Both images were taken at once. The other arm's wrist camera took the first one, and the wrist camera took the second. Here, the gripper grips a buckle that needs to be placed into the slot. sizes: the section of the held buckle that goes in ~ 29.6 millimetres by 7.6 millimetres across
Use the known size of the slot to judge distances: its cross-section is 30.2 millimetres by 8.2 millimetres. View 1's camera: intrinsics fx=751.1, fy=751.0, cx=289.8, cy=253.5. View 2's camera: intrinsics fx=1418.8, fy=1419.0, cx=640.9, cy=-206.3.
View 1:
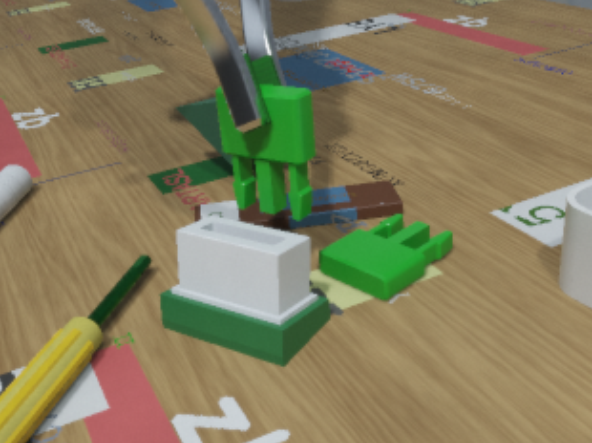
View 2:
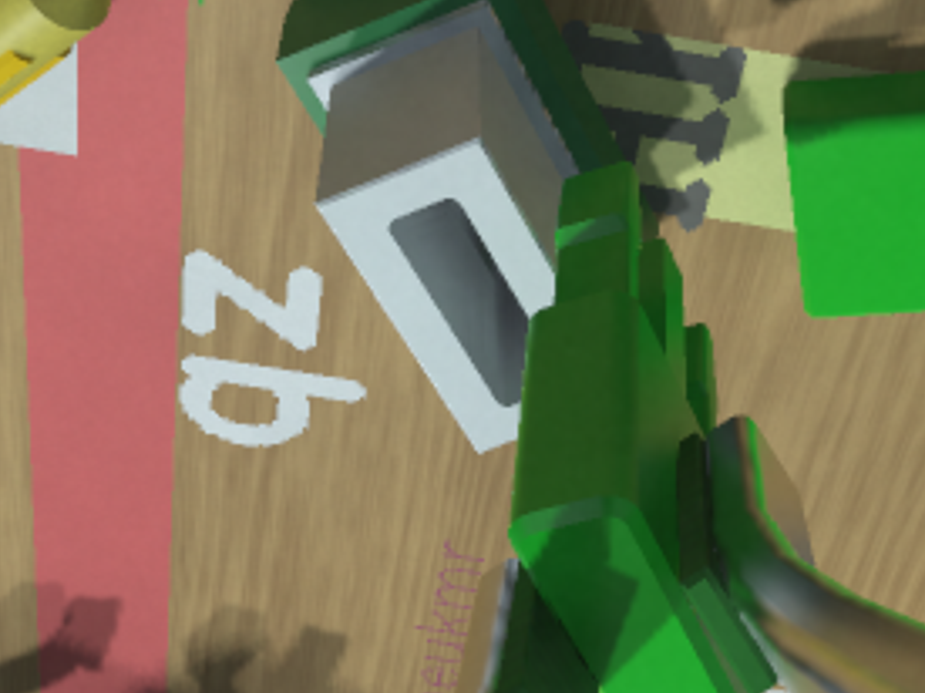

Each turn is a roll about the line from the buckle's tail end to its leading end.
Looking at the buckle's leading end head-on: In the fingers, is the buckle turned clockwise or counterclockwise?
Counterclockwise
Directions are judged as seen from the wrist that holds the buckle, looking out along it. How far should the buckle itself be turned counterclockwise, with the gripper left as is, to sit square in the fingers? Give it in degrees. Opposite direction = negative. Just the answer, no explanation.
10
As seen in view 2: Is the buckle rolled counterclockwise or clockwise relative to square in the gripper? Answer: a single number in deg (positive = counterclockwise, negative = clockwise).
-10
